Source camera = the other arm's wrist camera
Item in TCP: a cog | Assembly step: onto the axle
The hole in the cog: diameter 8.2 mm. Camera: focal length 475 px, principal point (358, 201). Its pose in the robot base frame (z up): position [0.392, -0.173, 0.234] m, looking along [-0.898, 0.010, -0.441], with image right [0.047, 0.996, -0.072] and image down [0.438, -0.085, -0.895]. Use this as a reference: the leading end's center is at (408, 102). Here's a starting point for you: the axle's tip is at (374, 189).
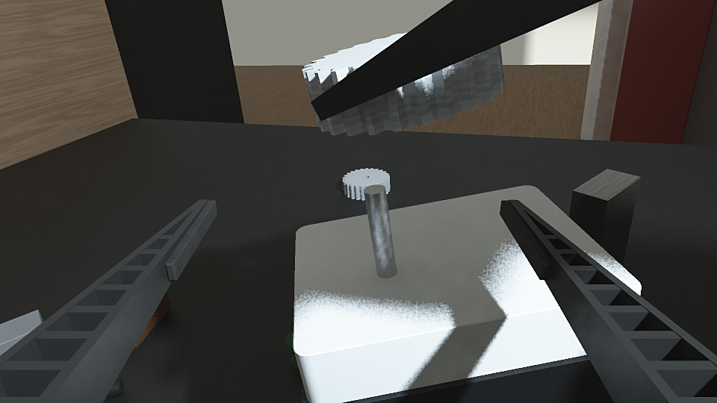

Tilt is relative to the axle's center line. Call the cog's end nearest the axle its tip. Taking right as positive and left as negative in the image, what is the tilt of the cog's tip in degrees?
5.1°
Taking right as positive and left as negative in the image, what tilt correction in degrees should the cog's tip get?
-5.1°
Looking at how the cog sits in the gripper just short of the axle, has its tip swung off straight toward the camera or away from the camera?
Its tip has swung 2.4° toward the camera.
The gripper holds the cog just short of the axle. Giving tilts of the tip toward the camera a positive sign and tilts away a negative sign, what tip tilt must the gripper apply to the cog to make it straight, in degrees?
-2.4°
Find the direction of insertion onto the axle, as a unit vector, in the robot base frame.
[0.00, 0.08, -1.00]
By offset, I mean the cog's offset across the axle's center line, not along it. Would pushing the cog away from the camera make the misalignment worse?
No
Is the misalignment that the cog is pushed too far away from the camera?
No
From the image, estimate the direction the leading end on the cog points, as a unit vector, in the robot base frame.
[0.04, 0.16, -0.99]
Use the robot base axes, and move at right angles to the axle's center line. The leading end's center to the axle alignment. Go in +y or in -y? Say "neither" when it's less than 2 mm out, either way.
-y
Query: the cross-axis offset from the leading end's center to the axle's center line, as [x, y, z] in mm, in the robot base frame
[-11.2, -13.3, -1.0]
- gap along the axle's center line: 31.5 mm
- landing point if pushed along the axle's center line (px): (418, 197)
